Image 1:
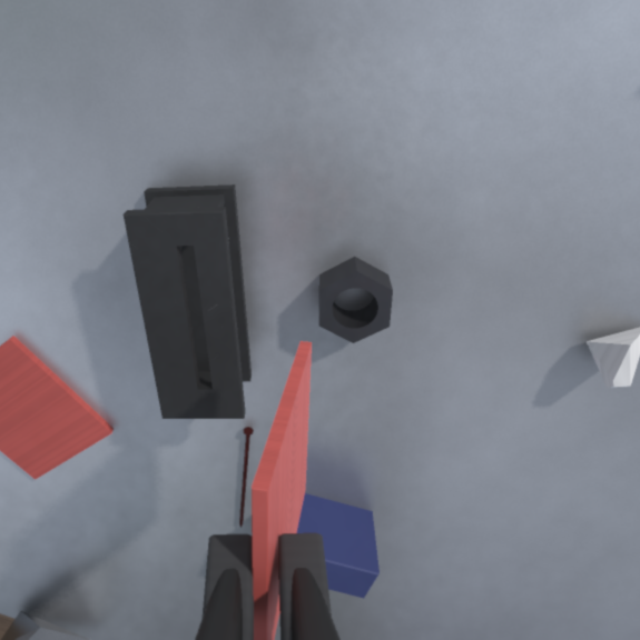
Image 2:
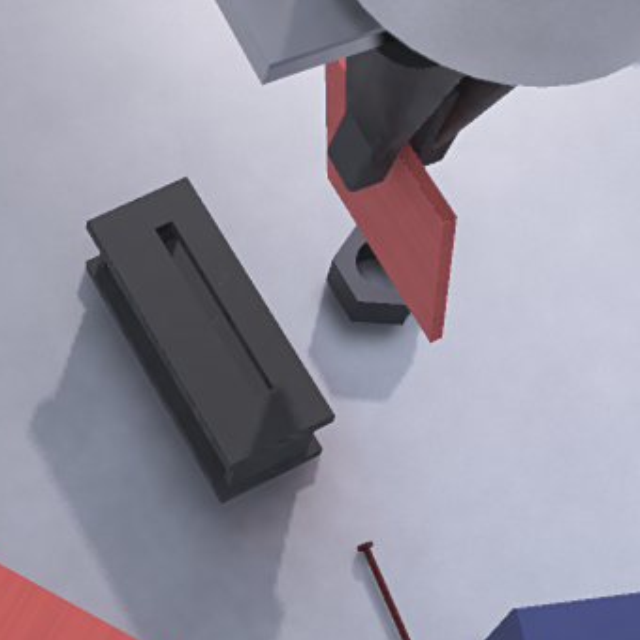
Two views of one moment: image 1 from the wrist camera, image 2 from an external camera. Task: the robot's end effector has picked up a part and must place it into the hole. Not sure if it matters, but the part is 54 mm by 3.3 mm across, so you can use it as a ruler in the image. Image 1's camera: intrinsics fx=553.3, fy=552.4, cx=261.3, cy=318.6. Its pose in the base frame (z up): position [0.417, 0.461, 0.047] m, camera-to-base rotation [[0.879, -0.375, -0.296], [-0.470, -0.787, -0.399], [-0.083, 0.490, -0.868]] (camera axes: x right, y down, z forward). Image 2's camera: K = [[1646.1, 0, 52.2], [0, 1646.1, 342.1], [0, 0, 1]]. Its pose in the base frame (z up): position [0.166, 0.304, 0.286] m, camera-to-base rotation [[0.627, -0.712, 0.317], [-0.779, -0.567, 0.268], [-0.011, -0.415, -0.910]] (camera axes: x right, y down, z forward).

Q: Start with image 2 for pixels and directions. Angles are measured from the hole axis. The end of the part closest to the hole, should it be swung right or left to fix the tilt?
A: It should be swung left.
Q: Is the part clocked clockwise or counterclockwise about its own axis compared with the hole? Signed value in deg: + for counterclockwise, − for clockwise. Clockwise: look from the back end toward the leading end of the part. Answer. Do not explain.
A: -3
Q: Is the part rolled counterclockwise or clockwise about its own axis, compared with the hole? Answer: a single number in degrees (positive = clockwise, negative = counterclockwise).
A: +3
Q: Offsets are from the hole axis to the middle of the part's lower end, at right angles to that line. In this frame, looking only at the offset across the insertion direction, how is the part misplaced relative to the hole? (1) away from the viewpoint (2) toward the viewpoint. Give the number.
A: 1
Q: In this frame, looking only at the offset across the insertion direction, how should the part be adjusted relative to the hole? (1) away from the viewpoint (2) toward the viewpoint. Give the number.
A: 2
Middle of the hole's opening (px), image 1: (195, 322)
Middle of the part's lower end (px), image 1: (303, 419)
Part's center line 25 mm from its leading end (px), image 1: (289, 473)
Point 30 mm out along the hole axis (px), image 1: (176, 373)
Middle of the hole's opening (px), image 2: (212, 306)
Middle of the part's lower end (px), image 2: (383, 255)
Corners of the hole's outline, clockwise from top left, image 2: (154, 228), (172, 220), (273, 387), (255, 396)
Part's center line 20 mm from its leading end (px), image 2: (384, 217)
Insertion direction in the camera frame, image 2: [0.01, 0.42, 0.91]
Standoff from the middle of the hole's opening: 28.9 mm
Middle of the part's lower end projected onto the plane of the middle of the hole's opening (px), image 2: (364, 305)
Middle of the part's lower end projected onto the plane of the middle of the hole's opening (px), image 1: (304, 366)
